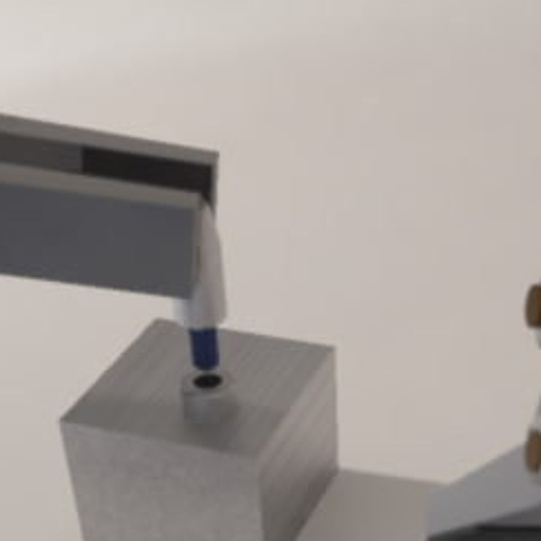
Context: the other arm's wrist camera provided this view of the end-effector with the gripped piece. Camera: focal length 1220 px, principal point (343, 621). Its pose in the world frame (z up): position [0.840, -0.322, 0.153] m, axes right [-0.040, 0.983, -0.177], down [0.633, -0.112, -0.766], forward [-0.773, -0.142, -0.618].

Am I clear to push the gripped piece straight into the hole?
Yes. It's lined up and straight, so slide it straight in.
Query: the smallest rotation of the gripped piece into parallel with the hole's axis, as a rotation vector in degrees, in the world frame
[0, 0, 0]
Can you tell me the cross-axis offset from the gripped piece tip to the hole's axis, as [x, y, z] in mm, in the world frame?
[0.1, -0.1, 0.0]
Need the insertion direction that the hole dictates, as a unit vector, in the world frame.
[-0.05, -0.16, -0.99]
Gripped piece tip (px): (206, 366)
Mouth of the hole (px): (207, 381)
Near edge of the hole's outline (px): (208, 389)
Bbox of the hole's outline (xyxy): [192, 373, 222, 389]
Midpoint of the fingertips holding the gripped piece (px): (205, 225)
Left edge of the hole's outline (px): (192, 382)
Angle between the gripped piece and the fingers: 82°
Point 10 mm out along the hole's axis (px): (202, 336)
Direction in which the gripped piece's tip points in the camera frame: [0.02, 0.74, 0.67]
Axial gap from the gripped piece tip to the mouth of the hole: 3 mm
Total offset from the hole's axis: 0 mm
